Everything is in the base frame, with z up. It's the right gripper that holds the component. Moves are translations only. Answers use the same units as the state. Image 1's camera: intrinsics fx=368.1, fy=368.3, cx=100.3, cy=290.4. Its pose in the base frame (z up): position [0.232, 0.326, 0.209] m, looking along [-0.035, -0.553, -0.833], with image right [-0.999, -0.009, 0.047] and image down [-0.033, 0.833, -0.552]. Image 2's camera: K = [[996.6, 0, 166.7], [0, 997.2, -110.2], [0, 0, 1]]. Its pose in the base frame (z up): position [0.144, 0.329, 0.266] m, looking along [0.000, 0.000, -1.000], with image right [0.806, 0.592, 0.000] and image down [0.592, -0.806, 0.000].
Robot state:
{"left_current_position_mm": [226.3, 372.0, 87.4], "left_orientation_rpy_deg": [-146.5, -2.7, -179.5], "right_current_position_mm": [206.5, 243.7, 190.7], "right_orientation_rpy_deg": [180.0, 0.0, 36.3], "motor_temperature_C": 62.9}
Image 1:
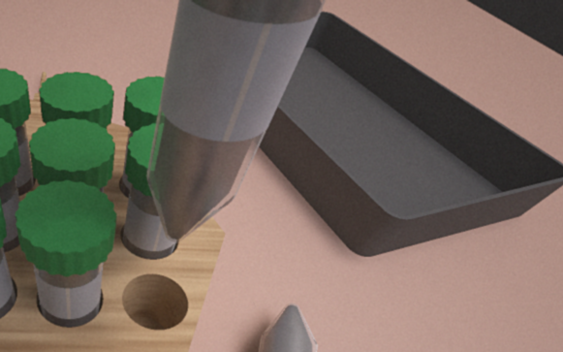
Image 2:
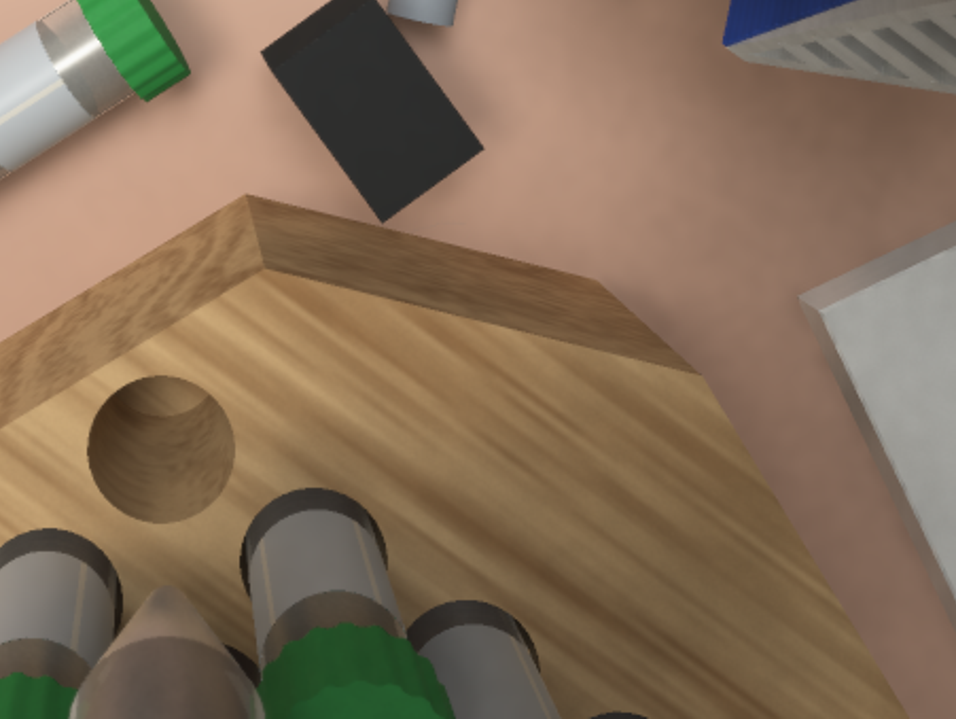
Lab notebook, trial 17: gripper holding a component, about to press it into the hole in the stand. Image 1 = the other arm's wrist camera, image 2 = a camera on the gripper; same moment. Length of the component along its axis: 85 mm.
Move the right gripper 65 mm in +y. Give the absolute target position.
[206.5, 308.7, 190.7]

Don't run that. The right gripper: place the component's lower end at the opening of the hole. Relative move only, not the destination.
[-0.8, -0.8, -40.9]
